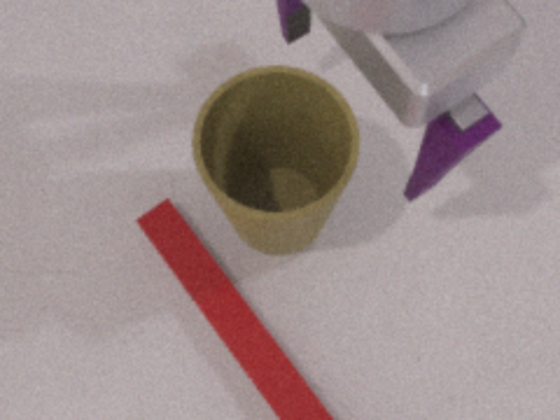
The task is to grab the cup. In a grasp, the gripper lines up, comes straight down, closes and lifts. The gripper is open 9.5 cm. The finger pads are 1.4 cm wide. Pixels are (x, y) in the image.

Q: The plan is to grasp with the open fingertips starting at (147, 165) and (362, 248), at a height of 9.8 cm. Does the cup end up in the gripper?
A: No.
